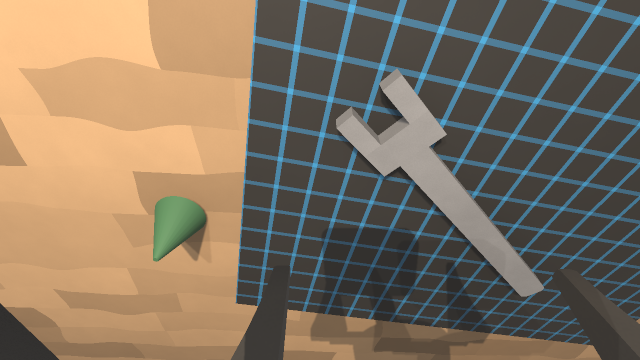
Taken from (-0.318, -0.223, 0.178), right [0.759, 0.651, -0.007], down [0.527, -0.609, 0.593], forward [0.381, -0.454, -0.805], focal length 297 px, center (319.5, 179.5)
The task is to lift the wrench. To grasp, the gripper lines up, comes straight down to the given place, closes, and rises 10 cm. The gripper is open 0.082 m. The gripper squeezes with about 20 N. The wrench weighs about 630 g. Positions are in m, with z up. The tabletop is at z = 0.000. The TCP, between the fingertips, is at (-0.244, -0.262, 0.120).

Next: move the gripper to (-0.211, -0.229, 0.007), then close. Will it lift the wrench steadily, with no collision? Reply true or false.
false

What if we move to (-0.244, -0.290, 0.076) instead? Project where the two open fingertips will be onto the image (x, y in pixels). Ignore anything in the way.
(261, 219) and (434, 222)

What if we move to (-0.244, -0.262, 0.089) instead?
(297, 202) and (504, 205)

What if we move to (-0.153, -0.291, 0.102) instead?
(398, 337) and (555, 339)
